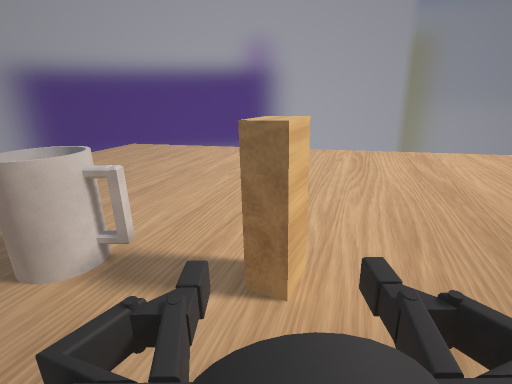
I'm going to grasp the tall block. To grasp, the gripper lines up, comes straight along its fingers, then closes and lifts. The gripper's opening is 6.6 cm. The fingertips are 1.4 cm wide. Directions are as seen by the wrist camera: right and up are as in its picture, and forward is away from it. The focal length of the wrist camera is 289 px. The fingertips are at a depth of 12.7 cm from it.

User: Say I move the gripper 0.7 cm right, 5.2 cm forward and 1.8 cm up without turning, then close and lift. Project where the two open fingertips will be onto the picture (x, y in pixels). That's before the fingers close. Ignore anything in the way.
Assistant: [234, 222] and [341, 220]

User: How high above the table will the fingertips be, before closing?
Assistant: 6.3 cm

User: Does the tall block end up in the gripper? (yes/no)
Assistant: no

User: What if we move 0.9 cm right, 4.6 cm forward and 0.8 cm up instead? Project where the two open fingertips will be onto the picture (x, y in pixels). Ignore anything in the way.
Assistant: [236, 240] and [347, 237]

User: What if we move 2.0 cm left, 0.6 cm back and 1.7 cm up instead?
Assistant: [160, 240] and [317, 237]
